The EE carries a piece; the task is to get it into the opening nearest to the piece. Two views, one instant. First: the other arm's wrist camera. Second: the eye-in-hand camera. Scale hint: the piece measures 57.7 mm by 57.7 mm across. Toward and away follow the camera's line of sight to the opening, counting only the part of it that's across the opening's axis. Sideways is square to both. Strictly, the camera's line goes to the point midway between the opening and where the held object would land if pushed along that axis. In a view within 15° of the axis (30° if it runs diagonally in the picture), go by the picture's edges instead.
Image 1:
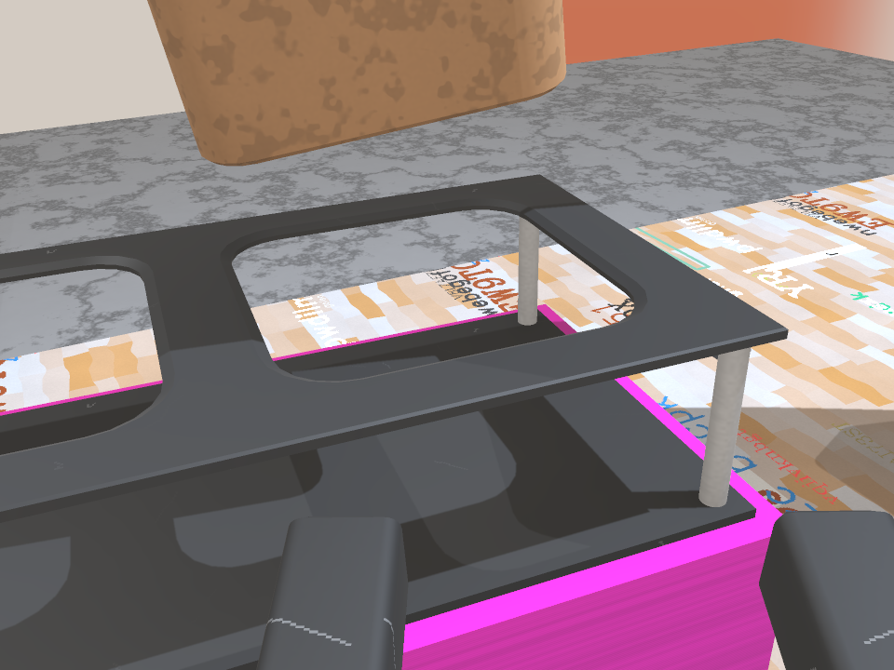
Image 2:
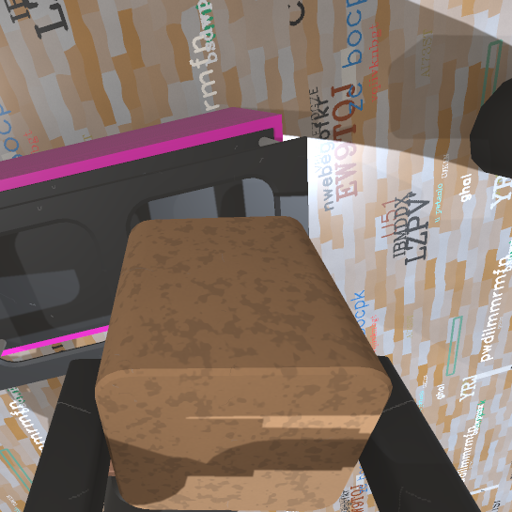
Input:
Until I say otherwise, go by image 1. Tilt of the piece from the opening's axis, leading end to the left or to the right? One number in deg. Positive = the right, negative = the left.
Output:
7
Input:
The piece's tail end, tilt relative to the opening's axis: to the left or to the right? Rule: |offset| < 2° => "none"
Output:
Left
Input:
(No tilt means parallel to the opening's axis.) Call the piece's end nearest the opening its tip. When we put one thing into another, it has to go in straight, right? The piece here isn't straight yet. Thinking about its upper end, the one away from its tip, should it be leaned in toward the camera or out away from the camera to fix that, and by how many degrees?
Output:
Out away from the camera, 10 degrees.
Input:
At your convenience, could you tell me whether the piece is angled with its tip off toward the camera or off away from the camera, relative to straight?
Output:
Away
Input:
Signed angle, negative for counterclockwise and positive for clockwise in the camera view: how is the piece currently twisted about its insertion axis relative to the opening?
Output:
9°
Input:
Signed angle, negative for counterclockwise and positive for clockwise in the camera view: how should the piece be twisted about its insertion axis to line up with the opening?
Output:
-9°
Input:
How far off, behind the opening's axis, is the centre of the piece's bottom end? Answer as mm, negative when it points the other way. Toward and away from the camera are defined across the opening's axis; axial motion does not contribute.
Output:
4.1
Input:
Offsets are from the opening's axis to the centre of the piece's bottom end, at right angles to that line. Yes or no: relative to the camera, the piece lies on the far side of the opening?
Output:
Yes
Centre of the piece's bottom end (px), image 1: (365,68)
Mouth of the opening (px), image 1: (419,270)
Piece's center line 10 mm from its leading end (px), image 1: (353,10)
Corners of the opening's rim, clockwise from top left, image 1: (222,239), (504,195), (662,309), (286,388)
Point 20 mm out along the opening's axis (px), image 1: (415,167)
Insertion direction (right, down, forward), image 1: [0.03, 0.88, 0.47]
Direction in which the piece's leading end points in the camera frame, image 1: [0.14, 0.78, 0.61]
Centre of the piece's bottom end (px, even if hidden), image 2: (213,288)
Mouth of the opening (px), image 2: (210,258)
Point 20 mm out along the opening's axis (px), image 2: (220,278)
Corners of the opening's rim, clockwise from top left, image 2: (124,208), (273,172), (282,300), (157,330)
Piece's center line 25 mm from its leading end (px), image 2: (219,337)
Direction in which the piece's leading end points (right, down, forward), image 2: [0.03, -0.59, 0.81]
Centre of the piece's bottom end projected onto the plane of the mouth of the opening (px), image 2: (195,249)
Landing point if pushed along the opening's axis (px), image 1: (378,264)
